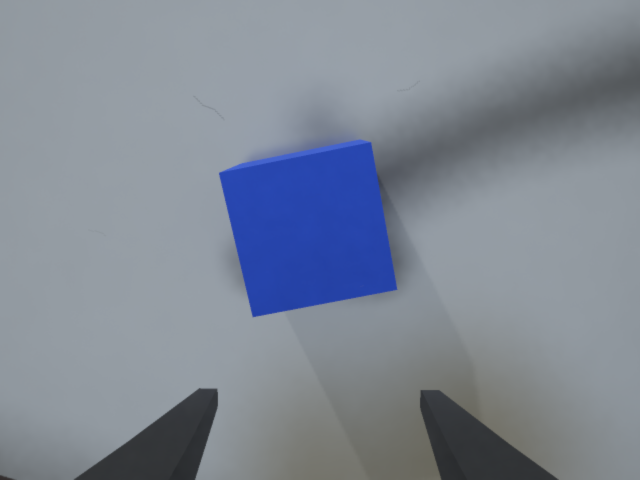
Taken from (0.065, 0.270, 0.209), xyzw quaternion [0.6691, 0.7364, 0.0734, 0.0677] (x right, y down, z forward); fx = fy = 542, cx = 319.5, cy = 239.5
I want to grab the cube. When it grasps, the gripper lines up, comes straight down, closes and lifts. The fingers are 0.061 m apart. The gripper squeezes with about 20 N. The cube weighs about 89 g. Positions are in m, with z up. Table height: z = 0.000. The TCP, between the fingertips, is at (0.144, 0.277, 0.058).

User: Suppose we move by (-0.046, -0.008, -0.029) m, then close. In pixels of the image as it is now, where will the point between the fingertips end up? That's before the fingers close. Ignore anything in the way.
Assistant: (309, 228)

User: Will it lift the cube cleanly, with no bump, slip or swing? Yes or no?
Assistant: Yes

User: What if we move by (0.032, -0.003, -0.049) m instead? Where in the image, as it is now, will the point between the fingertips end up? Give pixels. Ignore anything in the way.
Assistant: (305, 410)

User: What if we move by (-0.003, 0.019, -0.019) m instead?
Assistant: (377, 366)

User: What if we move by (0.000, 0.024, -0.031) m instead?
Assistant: (385, 361)

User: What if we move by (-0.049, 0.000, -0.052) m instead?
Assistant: (331, 210)

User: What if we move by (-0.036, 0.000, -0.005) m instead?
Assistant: (330, 278)
